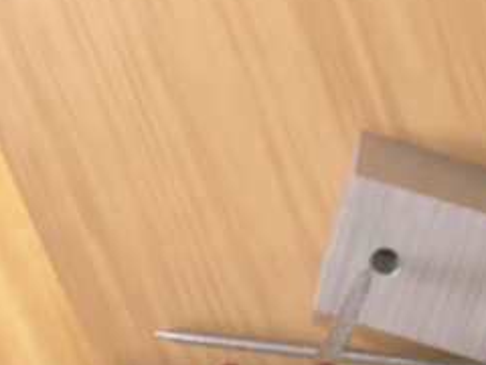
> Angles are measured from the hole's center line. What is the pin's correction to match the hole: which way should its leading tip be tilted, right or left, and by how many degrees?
Left, 9 degrees

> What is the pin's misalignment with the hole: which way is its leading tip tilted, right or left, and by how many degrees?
Right, 9 degrees

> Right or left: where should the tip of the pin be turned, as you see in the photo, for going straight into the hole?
left

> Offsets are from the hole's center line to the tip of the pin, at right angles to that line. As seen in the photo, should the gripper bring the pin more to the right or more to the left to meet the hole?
It should bring it more to the right.

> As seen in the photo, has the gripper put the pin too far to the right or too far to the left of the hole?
It has put it too far to the left.

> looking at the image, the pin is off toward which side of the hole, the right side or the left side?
the left side
